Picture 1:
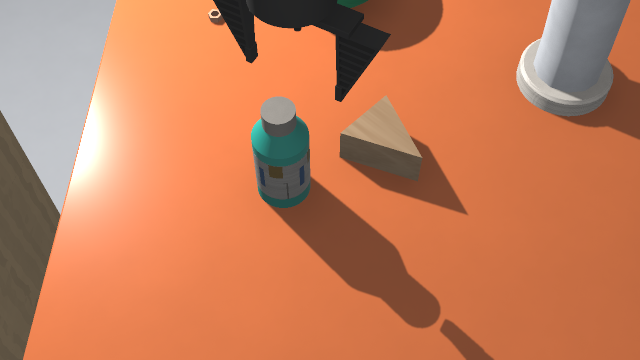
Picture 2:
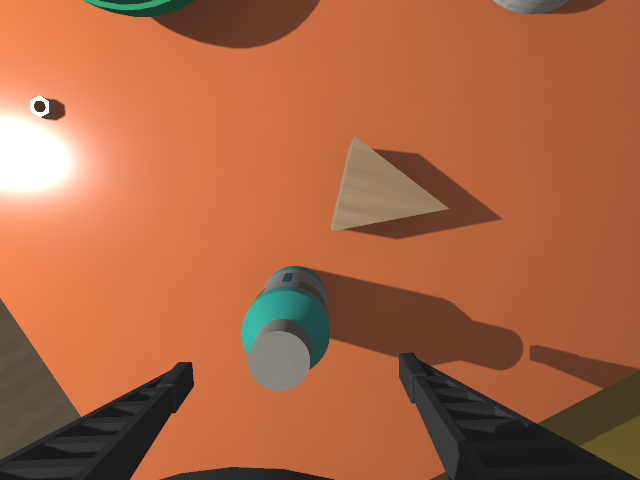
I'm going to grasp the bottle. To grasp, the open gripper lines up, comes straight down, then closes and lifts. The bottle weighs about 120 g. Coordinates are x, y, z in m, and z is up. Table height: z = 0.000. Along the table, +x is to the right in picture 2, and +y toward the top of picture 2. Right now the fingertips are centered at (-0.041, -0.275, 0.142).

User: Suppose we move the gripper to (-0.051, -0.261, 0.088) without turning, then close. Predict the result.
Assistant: The fingers miss it, and close on air.

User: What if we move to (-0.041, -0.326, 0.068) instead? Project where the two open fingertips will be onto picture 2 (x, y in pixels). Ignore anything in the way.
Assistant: (242, 394) and (366, 389)

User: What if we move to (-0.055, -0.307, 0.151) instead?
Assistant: (144, 477) and (358, 468)
